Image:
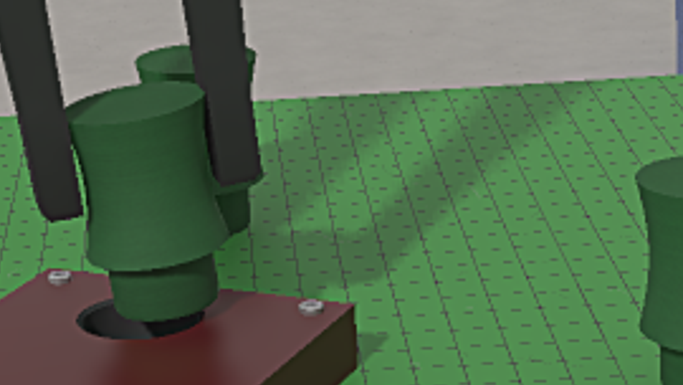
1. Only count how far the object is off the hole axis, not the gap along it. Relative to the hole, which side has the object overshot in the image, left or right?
Right
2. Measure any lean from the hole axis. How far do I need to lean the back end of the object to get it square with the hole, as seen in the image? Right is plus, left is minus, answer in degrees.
5.7°
